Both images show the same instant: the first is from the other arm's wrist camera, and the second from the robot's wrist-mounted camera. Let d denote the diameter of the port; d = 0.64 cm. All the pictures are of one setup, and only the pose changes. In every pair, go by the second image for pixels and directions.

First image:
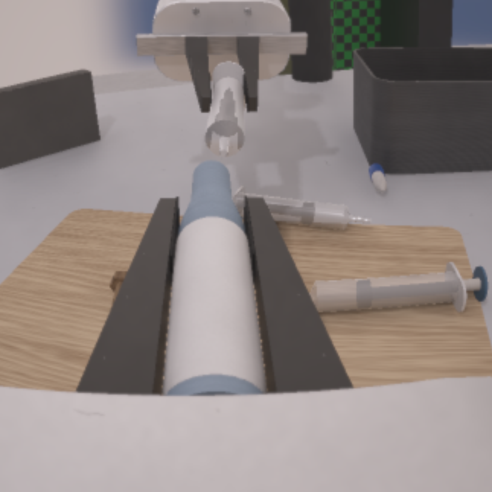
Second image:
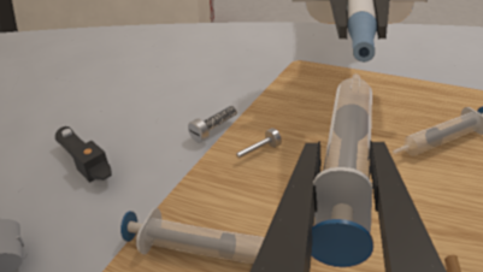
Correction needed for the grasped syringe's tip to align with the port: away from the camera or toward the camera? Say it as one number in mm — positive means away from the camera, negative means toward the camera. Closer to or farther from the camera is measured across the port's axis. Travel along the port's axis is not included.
-1.9
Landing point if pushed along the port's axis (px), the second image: (355, 55)

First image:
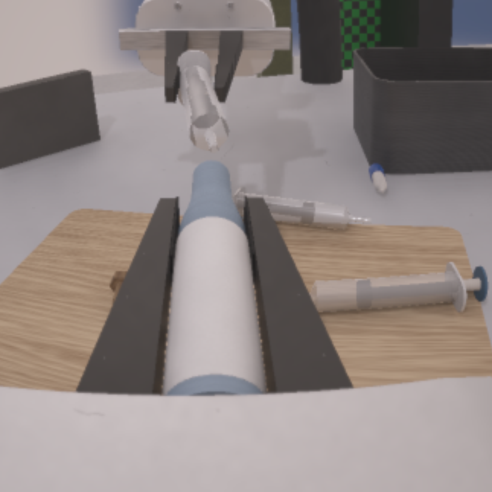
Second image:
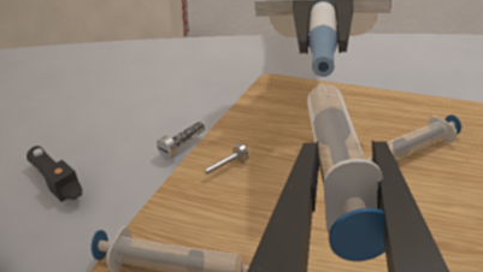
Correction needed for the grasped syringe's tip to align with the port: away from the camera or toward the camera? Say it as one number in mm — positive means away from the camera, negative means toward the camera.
0.5
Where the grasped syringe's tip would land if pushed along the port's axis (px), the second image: (321, 66)

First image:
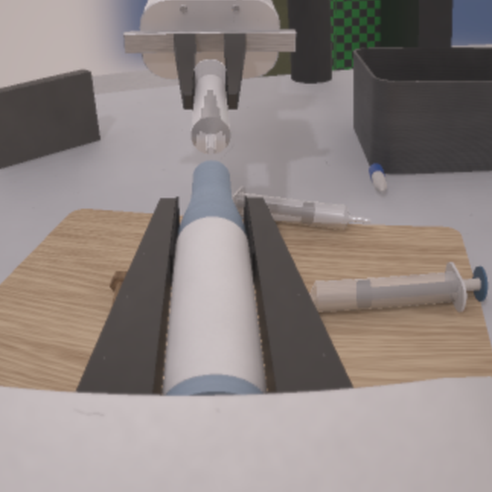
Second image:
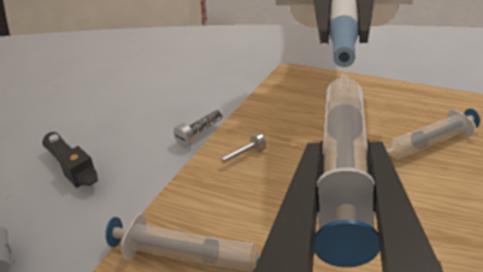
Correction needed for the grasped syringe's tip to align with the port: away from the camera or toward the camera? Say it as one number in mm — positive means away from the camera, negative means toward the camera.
0.0
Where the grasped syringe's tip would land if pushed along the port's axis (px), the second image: (344, 57)

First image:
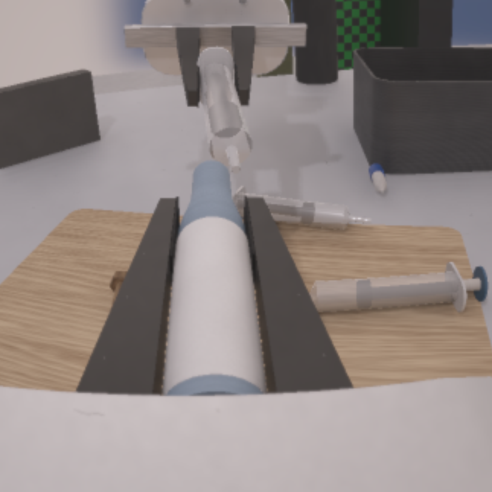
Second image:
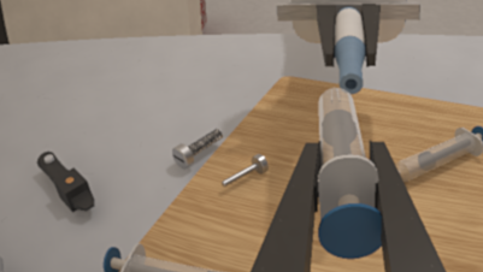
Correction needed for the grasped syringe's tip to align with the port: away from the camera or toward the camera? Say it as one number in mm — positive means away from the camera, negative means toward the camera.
-0.2
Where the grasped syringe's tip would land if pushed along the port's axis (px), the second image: (334, 84)
